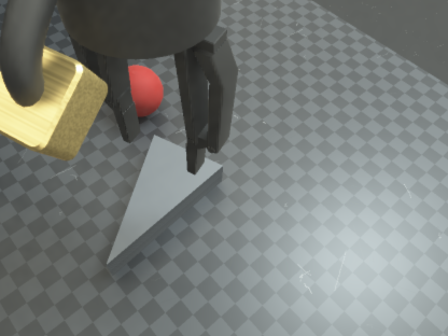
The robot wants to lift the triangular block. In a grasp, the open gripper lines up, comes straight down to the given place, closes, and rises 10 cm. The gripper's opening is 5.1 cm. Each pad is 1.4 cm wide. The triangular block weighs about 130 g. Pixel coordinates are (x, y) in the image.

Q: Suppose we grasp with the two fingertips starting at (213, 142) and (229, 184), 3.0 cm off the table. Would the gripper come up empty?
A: Yes
